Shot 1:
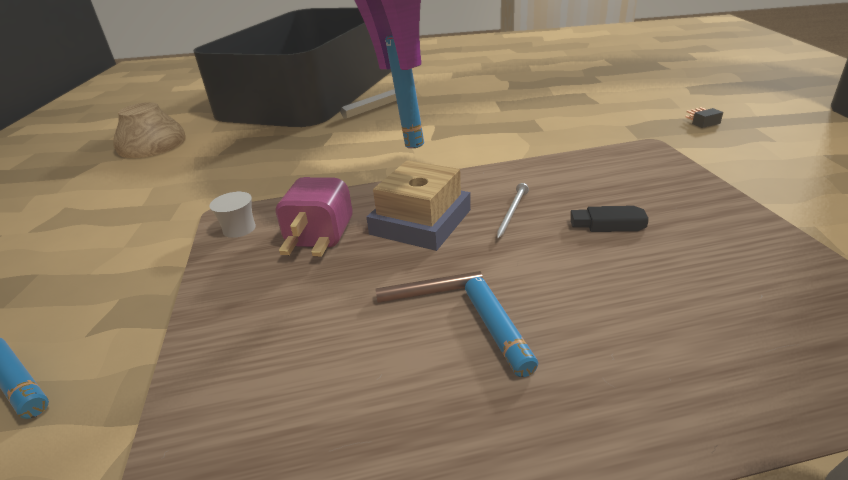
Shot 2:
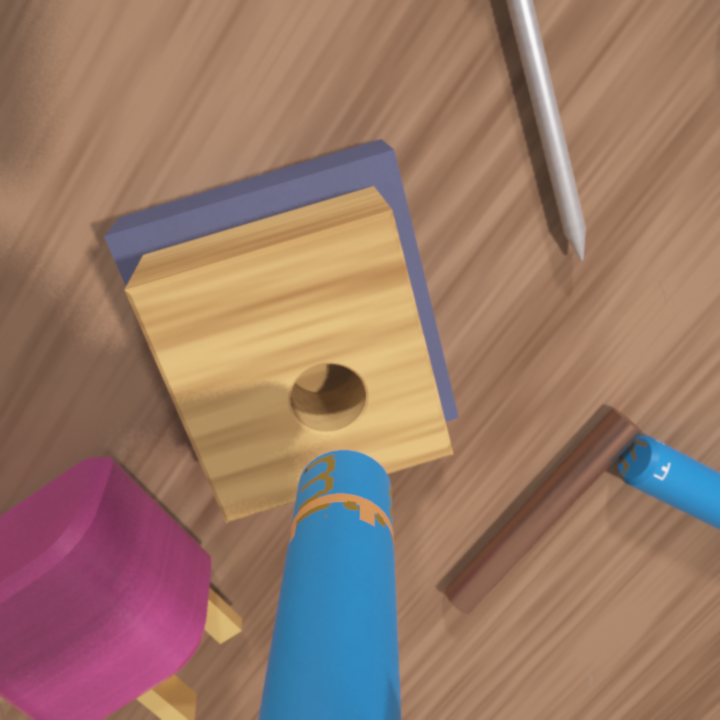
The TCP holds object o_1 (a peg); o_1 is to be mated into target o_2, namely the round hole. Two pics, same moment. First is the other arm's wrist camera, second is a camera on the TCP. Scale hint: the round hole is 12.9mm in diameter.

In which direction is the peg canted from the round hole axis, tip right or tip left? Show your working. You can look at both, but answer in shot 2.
Tip at (344,485)
30 mm back along its center line: (334,654)
If it were straight, that would be at (377,656)
The difference has a component of 42.2 px left
At about 10.24 px/mm, that's 42.2 / 10.24 = 4.1 mm
Its back end leans asin(4.1 / 30) = 8° that way, so its tip points right
So: right

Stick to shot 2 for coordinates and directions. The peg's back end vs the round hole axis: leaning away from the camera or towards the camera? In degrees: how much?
towards, 2 degrees
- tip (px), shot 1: (415,145)
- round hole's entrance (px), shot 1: (418,181)
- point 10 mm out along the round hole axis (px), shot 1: (417,168)
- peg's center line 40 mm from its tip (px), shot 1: (403,82)
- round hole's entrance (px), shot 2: (328,399)
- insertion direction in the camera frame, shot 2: [-0.13, -0.40, 0.91]
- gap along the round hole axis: 25.8 mm
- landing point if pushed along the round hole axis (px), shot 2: (328,399)
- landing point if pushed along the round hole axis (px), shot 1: (418,181)
